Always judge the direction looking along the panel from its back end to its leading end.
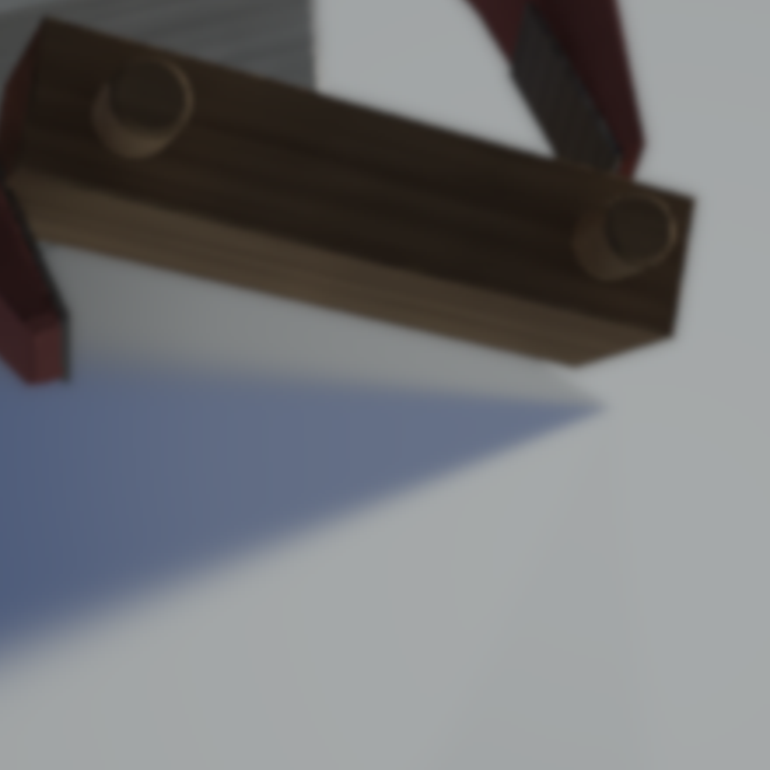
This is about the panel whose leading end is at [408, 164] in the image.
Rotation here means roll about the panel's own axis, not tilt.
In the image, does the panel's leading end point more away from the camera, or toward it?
toward
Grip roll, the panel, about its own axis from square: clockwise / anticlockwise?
anticlockwise
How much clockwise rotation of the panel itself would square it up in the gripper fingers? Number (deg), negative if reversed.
+30
